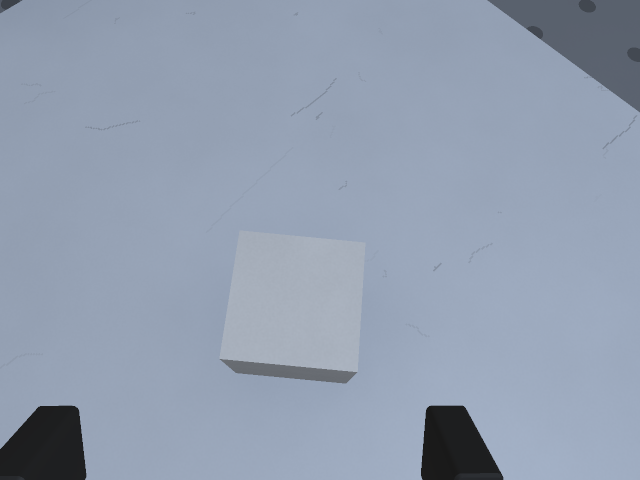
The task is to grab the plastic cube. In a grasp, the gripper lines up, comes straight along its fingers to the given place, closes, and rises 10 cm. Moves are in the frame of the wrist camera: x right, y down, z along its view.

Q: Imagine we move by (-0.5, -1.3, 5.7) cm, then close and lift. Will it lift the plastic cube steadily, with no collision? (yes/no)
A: yes

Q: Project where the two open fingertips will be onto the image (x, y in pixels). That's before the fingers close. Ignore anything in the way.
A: (149, 333) and (373, 334)

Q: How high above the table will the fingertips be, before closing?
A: 1.0 cm

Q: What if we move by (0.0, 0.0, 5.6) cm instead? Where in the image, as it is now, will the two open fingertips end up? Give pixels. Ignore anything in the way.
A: (163, 374) and (388, 374)

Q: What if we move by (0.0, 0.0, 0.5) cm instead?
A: (95, 433) and (418, 432)

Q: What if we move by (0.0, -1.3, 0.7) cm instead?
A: (98, 373) and (416, 374)

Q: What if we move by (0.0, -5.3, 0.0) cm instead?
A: (83, 200) and (422, 204)
